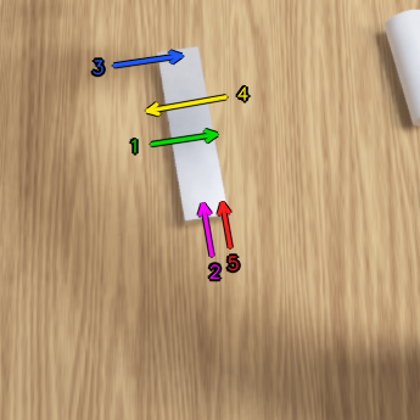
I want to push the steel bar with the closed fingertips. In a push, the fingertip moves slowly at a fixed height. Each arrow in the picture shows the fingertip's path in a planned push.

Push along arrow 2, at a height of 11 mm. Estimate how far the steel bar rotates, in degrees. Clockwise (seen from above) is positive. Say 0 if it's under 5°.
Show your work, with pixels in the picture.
The push goes from (211, 255) to (203, 204).
In the picture, it goes mostly up.
The center of mass is at (191, 134).
The push's line passes through the center of mass.
Pushing up, through the center of mass, slides it with almost no turn.
Answer: 0
